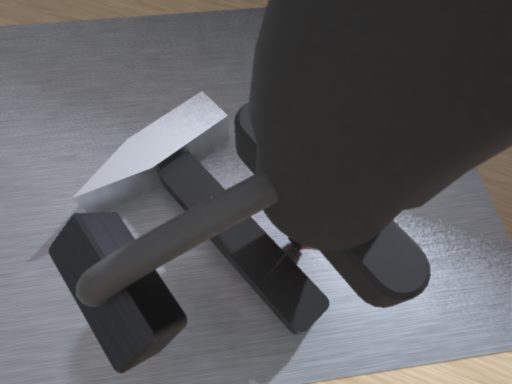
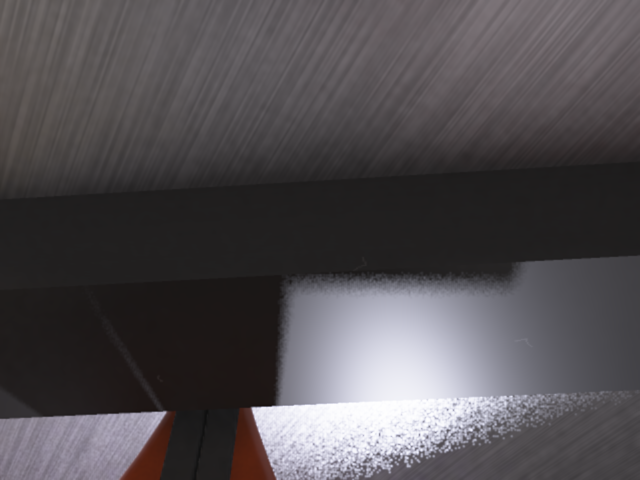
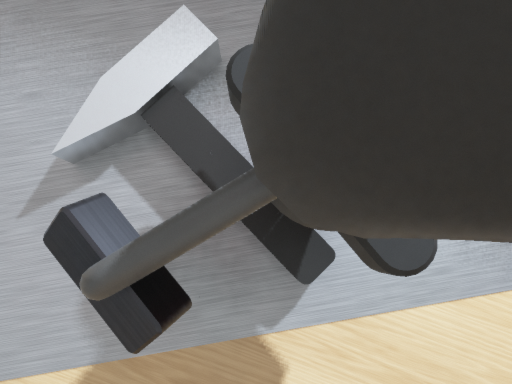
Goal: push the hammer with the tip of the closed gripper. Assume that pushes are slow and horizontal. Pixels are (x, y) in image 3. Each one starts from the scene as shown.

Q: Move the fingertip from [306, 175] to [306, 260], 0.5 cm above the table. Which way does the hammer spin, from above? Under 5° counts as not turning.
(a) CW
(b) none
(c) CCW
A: a

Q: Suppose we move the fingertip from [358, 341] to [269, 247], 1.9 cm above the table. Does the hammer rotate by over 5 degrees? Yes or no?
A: No

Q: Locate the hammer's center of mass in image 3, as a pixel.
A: [155, 90]

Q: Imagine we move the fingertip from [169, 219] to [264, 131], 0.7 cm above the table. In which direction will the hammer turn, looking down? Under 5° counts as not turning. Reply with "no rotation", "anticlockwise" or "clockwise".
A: anticlockwise

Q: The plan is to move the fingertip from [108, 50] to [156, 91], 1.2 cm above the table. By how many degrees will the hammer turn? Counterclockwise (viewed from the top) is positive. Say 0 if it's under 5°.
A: 0

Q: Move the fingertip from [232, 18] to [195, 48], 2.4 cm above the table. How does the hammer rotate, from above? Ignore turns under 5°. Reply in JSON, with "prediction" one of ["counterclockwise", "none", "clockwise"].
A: {"prediction": "none"}

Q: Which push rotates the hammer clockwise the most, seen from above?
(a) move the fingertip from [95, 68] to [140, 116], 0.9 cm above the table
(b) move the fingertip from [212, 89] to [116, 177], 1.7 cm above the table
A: (b)

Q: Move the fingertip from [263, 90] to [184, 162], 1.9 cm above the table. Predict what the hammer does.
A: It slides, and turns clockwise by about 30° (seen from above).

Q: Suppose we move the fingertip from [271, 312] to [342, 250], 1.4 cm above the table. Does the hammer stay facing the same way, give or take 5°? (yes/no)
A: no

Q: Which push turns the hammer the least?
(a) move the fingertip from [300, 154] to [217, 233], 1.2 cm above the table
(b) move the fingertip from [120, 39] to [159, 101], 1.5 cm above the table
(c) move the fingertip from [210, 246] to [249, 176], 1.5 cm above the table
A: (b)
